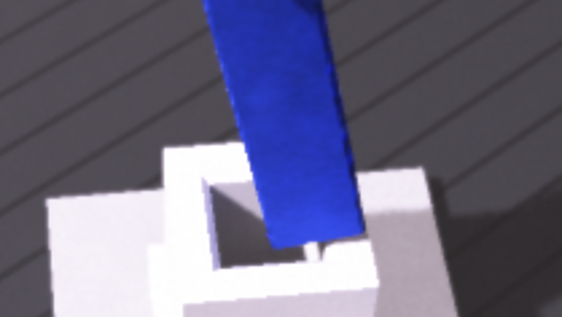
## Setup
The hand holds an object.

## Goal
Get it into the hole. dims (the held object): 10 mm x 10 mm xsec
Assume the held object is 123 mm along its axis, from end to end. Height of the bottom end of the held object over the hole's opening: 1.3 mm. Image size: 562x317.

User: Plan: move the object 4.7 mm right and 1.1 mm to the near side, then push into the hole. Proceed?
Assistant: No. That move goes the wrong way. Tilt the object's rear end 11.7 degrees right, pivoting on its leading end. Twist it 2.0 degrees counterclockwise, as seen from its rear end. Move the object 4.7 mm left and 1.1 mm to the near side. Then slide it straight in.
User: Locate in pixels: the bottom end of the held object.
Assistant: (313, 204)
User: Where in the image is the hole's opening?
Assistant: (267, 215)
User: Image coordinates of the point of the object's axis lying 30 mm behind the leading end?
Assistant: (266, 7)
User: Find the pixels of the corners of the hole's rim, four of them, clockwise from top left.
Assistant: (209, 178), (312, 169), (328, 254), (220, 263)
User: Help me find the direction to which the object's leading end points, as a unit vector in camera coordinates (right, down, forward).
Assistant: [0.22, 0.59, 0.78]
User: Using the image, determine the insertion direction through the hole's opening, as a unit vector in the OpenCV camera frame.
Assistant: [0.02, 0.58, 0.81]
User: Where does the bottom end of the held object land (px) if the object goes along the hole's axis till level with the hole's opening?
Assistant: (312, 211)
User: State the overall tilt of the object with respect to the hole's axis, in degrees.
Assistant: 11.7 degrees
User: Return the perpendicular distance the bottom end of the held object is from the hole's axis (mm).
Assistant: 4.9 mm
